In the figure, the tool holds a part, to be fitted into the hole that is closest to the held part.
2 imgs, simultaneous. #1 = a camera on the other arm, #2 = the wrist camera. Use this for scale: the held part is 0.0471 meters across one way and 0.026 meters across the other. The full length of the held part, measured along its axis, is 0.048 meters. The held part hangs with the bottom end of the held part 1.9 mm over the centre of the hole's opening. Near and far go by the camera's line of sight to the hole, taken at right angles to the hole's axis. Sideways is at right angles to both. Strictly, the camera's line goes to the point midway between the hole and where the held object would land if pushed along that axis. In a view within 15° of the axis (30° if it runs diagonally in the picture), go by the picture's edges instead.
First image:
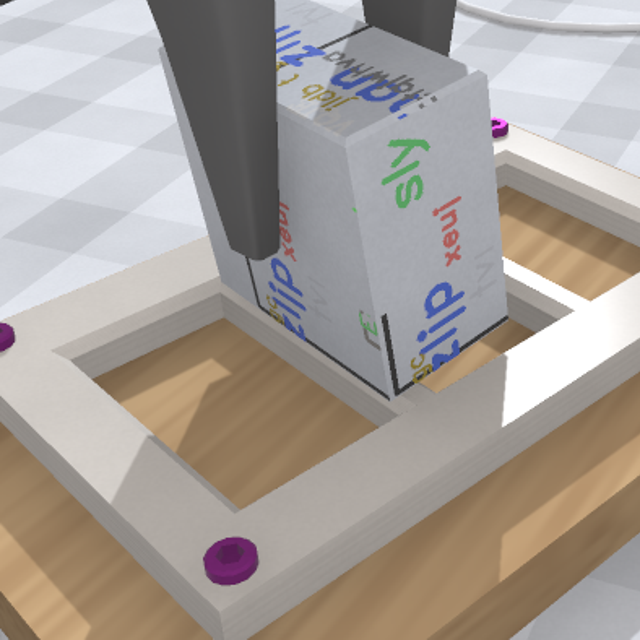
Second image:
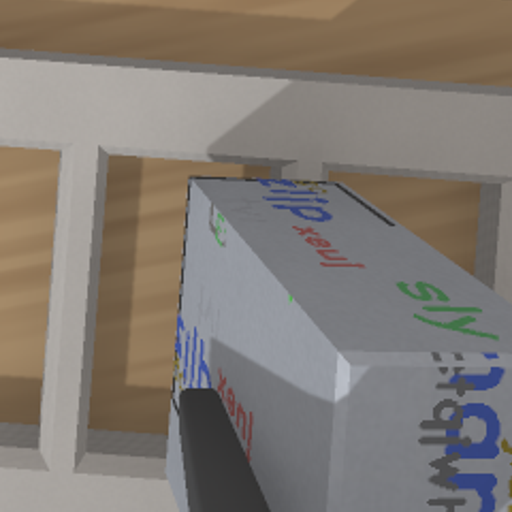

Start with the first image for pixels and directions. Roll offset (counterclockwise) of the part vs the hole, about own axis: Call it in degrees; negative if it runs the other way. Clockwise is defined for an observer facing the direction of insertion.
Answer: 0
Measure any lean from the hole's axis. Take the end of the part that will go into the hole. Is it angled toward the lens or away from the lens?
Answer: Away from the lens
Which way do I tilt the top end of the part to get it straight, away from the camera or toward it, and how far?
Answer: Away from the camera, 5 degrees
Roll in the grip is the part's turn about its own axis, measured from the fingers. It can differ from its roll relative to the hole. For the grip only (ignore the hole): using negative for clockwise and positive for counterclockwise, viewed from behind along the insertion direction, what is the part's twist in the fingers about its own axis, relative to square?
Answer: -6°
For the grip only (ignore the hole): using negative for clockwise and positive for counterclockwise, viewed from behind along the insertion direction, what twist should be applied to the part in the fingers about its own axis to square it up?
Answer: 6°
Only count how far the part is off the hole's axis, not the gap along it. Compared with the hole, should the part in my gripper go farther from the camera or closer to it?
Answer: It should go farther from the camera.
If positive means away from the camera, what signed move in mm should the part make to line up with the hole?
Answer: +7.2 mm
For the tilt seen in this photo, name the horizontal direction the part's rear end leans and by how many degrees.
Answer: Left, 4°
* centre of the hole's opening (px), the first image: [402, 288]
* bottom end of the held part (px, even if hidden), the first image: [360, 304]
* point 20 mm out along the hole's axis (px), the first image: [397, 190]
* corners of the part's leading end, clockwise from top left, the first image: [229, 285], [335, 225], [501, 324], [391, 400]
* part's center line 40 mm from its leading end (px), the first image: [323, 101]
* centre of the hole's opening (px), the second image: [186, 316]
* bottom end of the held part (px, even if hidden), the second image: [252, 322]
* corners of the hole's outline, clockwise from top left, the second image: [109, 158], [285, 171], [262, 475], [86, 461]
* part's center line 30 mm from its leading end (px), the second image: [352, 463]
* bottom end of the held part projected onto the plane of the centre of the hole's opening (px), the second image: [249, 315]
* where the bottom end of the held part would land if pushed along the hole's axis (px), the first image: [361, 313]
